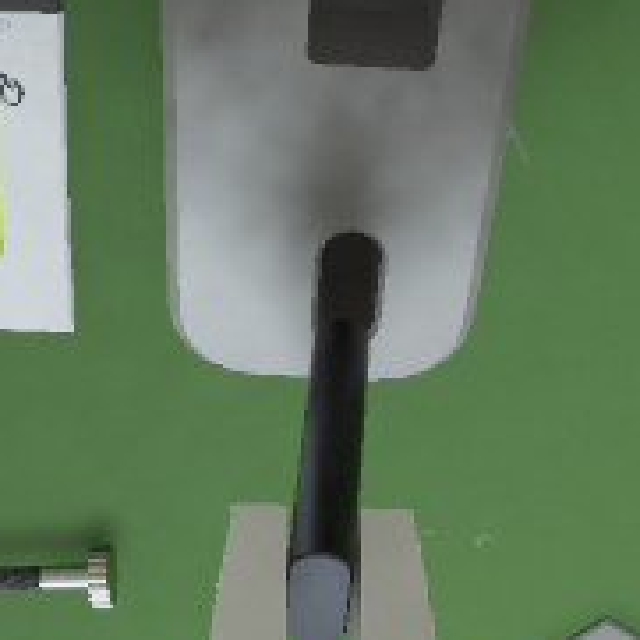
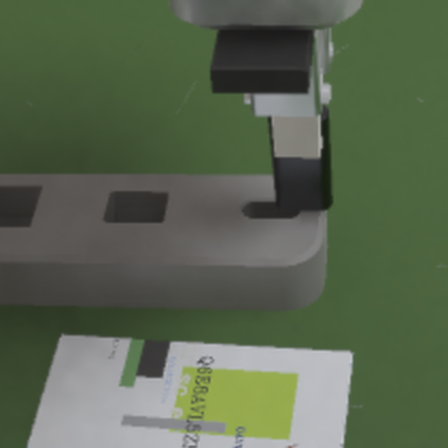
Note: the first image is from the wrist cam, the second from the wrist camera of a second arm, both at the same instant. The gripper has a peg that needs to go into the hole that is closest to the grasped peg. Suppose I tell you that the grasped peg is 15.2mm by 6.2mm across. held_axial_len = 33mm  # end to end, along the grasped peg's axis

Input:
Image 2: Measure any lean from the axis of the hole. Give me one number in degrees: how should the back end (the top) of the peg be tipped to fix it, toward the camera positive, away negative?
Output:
-4°

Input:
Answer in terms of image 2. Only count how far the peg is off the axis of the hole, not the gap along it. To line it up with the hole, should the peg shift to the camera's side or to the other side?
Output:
the other side

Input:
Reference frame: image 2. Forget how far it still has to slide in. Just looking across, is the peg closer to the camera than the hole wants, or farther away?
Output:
closer

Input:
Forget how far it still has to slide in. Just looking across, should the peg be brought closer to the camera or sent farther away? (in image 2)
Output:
farther away

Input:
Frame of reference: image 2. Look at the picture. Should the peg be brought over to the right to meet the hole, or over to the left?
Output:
left

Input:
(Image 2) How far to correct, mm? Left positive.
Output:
8.9 mm

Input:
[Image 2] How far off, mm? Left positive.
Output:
-8.9 mm
